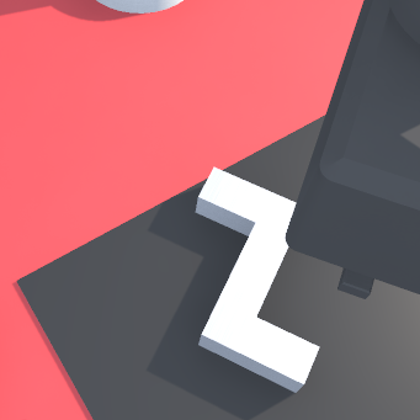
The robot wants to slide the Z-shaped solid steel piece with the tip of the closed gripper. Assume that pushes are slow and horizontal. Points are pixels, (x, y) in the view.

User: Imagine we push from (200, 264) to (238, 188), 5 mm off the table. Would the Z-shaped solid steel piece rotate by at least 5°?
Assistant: Yes.
